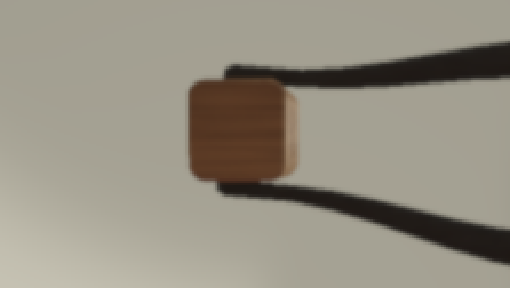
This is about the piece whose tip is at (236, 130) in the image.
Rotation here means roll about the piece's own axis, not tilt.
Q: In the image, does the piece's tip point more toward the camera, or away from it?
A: toward
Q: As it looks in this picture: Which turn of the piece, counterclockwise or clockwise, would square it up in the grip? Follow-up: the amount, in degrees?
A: clockwise, 4.6°
